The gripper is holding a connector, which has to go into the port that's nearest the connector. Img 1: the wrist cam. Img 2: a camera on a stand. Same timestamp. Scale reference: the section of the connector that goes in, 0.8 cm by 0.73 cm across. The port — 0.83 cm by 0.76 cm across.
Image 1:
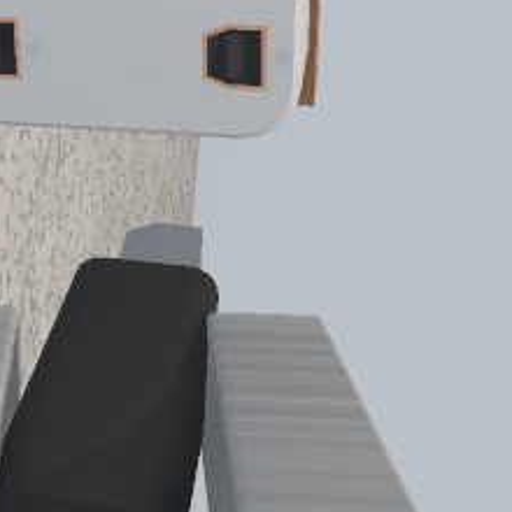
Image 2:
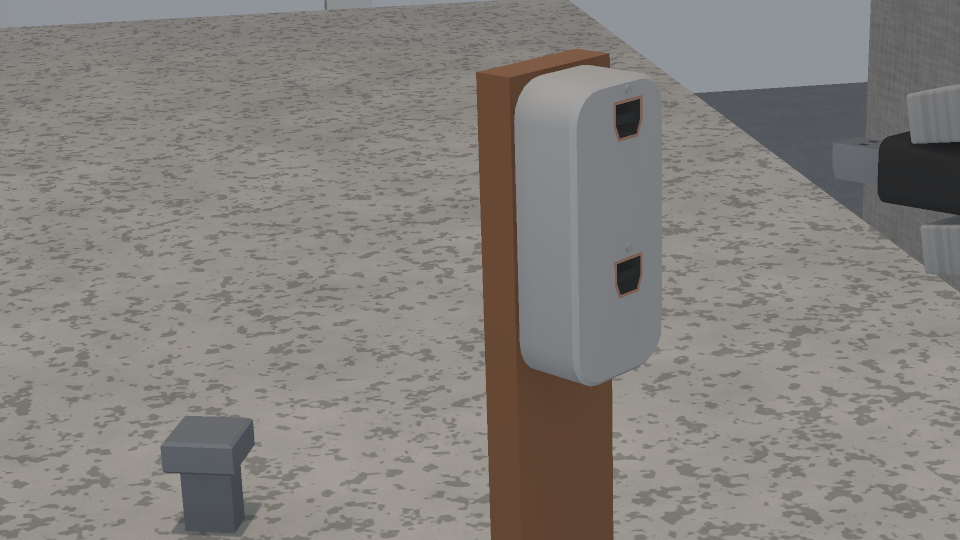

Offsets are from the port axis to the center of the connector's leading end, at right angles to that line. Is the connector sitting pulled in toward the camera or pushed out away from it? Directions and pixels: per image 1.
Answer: Pushed out away from the camera, 1.2 mm.

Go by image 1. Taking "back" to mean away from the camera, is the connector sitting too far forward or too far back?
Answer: too far back

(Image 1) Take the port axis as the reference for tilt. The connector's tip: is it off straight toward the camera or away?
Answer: Away, by 3°.

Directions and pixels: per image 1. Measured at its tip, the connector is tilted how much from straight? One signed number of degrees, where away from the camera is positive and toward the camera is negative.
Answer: +3°
